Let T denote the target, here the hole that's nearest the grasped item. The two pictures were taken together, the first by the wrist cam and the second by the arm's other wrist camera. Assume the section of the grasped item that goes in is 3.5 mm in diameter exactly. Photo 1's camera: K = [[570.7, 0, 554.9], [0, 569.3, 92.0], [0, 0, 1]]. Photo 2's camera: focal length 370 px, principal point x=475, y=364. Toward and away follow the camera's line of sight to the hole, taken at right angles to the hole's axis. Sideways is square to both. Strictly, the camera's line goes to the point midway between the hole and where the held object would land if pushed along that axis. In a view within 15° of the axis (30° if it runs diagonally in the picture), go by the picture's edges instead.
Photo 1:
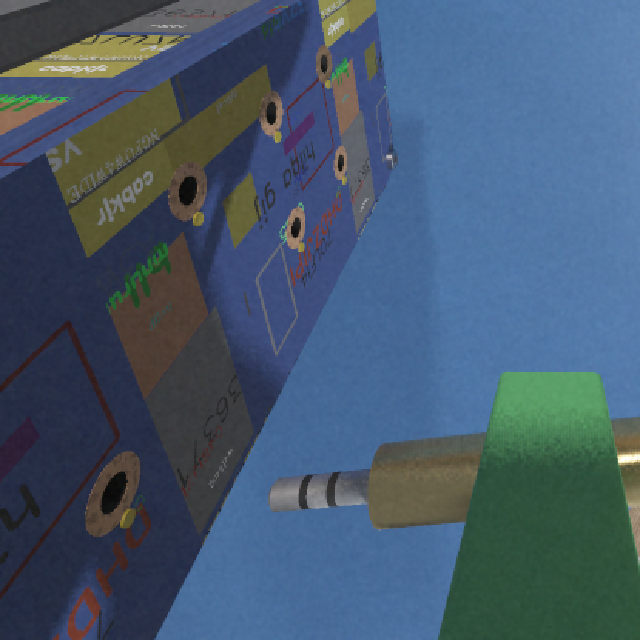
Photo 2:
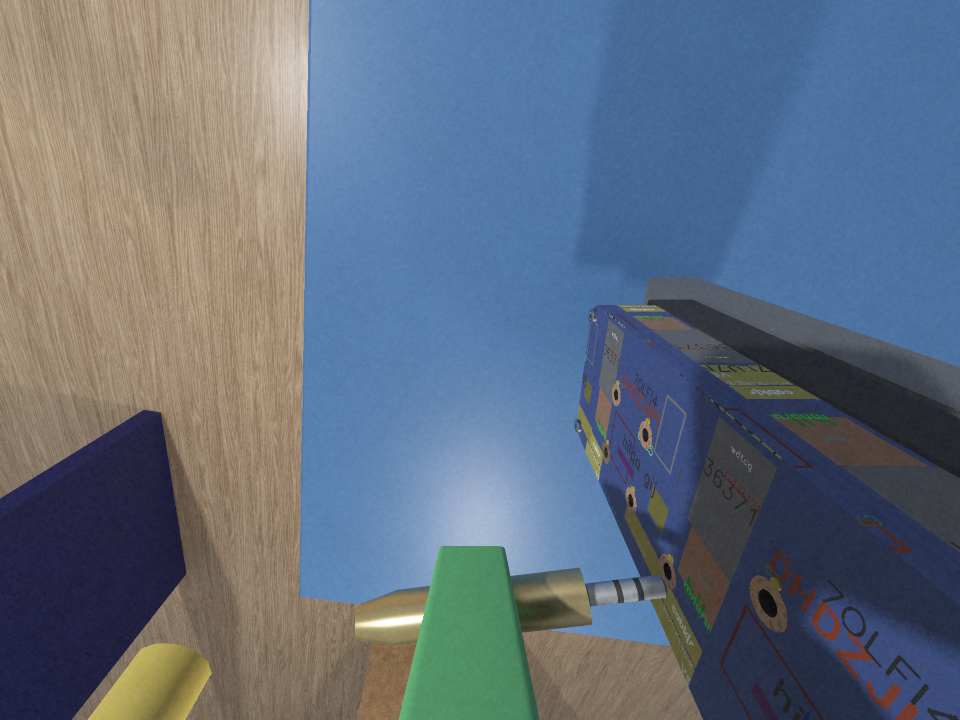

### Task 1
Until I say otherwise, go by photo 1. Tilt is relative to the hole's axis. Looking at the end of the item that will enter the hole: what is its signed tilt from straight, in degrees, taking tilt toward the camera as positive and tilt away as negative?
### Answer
-9°
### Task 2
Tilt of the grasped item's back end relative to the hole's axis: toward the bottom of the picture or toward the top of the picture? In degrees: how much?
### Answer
5° up
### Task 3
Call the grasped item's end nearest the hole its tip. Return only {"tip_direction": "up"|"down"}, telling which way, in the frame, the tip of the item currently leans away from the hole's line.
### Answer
{"tip_direction": "down"}
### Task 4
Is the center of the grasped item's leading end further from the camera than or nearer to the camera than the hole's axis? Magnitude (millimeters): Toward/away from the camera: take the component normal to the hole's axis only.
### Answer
2.7 mm further
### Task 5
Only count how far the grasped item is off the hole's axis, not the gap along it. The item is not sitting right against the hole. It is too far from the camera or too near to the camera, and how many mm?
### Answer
Too far from the camera, by 2.7 mm.
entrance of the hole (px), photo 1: x=114, y=492
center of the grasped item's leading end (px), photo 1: x=273, y=495
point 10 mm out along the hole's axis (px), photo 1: x=197, y=493
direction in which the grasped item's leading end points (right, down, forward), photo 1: [-0.99, 0.15, 0.08]
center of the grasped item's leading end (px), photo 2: x=664, y=585
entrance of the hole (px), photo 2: x=767, y=603
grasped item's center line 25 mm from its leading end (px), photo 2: x=523, y=602
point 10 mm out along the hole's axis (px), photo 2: x=710, y=602
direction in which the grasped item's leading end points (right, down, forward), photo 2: [0.99, -0.16, -0.06]
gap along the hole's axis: 18.0 mm
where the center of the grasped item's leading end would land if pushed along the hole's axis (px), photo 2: x=766, y=586
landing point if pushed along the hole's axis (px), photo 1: x=127, y=493
